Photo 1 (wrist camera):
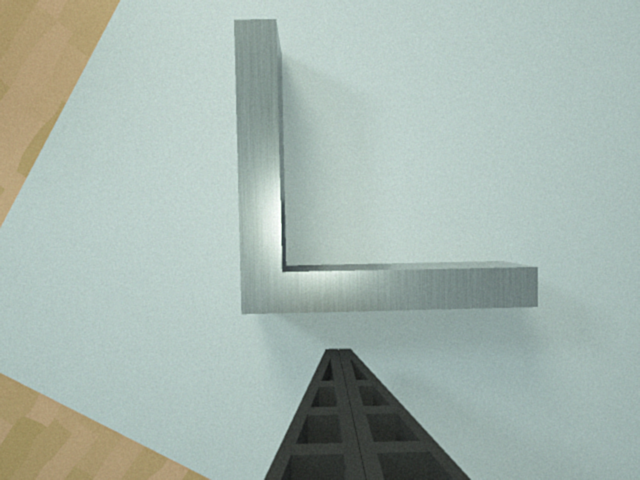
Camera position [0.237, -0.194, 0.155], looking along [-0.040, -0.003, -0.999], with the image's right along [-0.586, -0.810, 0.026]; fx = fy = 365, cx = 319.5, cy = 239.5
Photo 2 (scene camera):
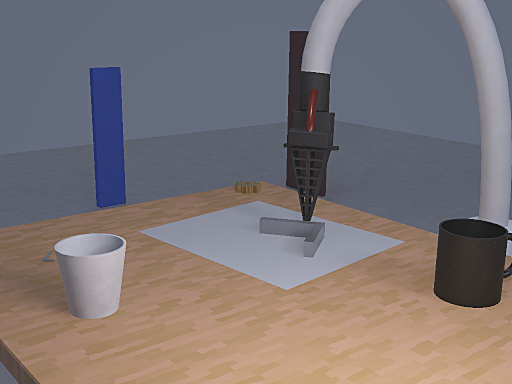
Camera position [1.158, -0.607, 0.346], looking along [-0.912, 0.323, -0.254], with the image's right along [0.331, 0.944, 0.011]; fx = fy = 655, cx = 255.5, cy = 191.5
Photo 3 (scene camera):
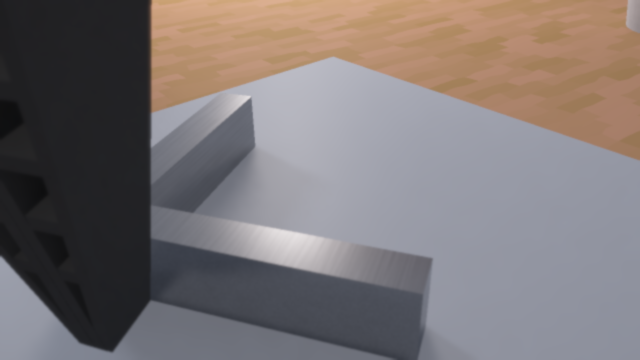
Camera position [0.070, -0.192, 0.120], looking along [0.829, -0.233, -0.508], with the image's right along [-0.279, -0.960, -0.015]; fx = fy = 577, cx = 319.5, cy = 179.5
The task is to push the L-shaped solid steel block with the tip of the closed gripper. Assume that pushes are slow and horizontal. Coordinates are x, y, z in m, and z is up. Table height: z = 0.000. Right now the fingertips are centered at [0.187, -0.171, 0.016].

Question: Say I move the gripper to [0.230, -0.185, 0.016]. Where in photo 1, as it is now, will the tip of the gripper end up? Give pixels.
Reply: [302, 258]

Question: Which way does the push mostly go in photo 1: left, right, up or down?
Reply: up

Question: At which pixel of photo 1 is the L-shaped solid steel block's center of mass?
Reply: [329, 226]

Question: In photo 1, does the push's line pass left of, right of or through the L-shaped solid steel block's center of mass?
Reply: Left of it

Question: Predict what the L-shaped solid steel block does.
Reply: It slides, and turns clockwise by about 5° (seen from above).
